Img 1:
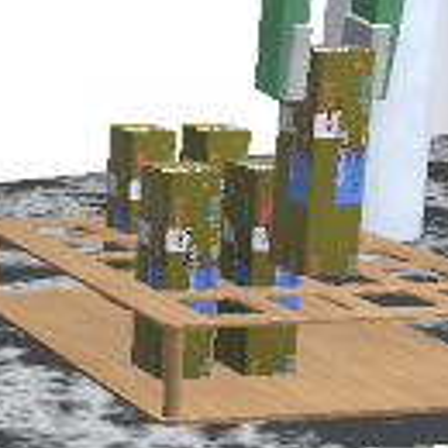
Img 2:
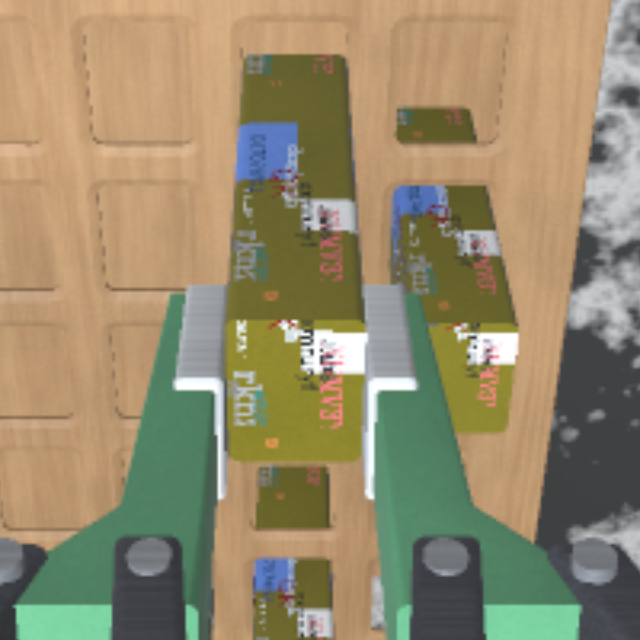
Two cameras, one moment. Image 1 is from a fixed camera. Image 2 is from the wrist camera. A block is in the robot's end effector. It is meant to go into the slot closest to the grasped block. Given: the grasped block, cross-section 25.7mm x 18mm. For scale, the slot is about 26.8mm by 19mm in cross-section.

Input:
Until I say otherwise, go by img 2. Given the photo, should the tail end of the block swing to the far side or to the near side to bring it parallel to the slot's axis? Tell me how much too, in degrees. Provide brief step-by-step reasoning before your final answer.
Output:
Tip at [295, 117]
50 mm back along its center line: [295, 316]
If it were straight, that would be at [296, 317]
The difference has a component of 1.0 px to the near side
At about 5.33 px/mm, that's 1.0 / 5.33 = 0.2 mm
Its tail end leans asin(0.2 / 50) = 0° that way
=> 0 degrees
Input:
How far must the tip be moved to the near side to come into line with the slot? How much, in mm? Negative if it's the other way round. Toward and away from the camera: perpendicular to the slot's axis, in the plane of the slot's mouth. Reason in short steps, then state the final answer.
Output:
Img 2: tip at [295, 117], slot at [294, 87]
Img 1: tip at [311, 267], slot at [308, 300]
Let g be the gap along the axis, d the offset away from img 2's camera, and s the offset to the right in img 2
s ≈ 0.0 mm
In img 2 it looks 5.1 mm out along the axis: 0.54 g + 0.84 d = 5.1
In img 1 it looks 9.6 mm out along the axis: 0.98 g + 0.16 d - 0.08 s = 9.6
Solving: g = 9.8 mm, d = -0.3 mm
=> -0.3
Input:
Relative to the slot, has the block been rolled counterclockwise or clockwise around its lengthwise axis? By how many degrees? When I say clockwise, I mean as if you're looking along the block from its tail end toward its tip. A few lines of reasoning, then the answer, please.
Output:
Across its tip, its midline runs from [243, 117] to [346, 117]
Matched to the slot, that would run from [243, 117] to [346, 117]
So it's rolled about 0°
=> 0 degrees
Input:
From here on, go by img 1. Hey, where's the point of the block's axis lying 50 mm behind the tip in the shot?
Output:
[324, 97]
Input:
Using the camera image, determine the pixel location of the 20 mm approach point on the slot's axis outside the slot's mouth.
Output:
[313, 233]
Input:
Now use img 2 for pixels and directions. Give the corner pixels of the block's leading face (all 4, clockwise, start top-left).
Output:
[242, 54], [347, 54], [344, 176], [245, 176]
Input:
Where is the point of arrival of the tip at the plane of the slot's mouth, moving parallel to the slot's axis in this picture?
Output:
[294, 86]
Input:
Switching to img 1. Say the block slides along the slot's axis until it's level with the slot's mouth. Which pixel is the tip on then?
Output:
[308, 300]
